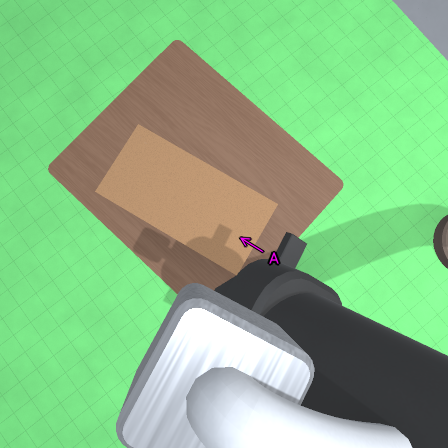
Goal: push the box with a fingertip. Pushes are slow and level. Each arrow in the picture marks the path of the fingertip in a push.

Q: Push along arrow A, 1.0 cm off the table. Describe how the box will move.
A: It slides along with almost no turn.

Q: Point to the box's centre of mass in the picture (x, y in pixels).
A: (190, 204)
